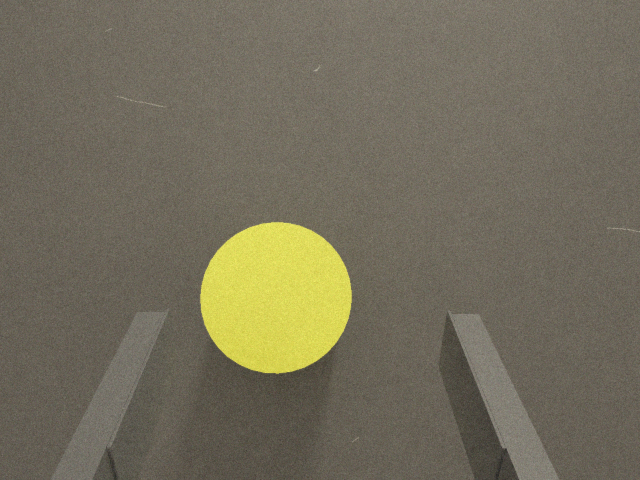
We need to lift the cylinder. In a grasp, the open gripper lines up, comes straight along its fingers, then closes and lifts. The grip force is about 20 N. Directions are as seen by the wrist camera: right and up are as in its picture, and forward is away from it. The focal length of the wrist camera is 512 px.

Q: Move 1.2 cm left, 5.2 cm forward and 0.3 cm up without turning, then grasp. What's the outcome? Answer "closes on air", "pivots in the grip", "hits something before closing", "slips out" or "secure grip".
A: secure grip

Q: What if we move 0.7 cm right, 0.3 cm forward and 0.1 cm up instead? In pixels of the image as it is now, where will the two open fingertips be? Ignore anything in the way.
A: [211, 331] and [471, 333]

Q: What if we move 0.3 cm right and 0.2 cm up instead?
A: [186, 327] and [455, 329]

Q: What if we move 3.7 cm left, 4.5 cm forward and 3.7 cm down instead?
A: [94, 431] and [287, 431]

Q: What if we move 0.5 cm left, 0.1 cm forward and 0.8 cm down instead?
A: [154, 373] and [420, 375]
